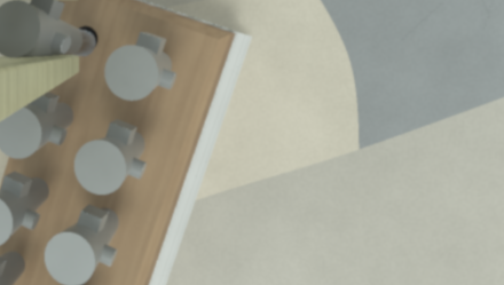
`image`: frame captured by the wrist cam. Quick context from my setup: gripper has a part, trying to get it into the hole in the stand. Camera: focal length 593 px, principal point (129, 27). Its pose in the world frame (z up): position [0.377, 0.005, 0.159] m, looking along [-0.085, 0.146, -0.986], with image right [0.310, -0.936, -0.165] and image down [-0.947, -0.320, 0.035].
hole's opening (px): (85, 38)
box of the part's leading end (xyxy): [72, 30, 96, 56]
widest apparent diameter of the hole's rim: 26 px
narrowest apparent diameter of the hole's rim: 24 px
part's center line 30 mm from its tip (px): (22, 30)
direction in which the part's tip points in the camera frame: [0.33, 0.11, 0.94]
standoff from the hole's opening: 3.2 mm
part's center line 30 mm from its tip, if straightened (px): (31, 47)
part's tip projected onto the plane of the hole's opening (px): (88, 43)
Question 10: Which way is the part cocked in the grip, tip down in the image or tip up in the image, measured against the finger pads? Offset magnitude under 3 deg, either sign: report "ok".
down
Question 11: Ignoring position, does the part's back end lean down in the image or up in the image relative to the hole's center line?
up
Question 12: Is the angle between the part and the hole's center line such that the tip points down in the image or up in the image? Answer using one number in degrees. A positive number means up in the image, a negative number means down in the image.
-7
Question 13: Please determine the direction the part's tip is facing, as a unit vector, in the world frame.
[-0.08, -0.21, -0.97]
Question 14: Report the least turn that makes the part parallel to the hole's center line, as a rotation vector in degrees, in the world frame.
[6, -5, 1]
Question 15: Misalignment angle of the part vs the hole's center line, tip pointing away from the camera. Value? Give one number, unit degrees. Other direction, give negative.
-4
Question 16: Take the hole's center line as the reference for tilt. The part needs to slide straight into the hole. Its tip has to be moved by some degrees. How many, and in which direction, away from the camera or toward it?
4 degrees, away from the camera.
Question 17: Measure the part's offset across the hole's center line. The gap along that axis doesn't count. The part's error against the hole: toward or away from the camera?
Toward
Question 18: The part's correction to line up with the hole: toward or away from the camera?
Away
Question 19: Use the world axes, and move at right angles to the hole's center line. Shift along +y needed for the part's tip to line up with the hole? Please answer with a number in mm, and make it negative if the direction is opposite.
1.1
